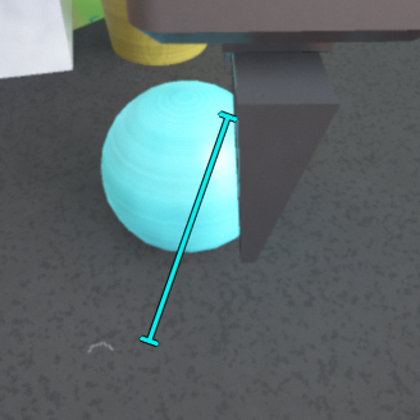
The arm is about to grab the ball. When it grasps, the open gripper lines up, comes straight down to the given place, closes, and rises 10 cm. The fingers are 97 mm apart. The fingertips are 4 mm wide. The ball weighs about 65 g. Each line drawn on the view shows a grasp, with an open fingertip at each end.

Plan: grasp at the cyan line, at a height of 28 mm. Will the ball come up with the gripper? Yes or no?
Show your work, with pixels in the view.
Open fingertips: [149, 340] and [228, 116]
Way in: clear.
The fingers overlap it by 30 mm from their tips.
Width at the pads: 56 mm
Once gripped, the pads press on it about 20° from head-on.
Weight: about 65 g
Center of mass: [186, 165], 8 mm horizontally from the middle of where it's gripped
The pads can hold that.
Answer: Yes
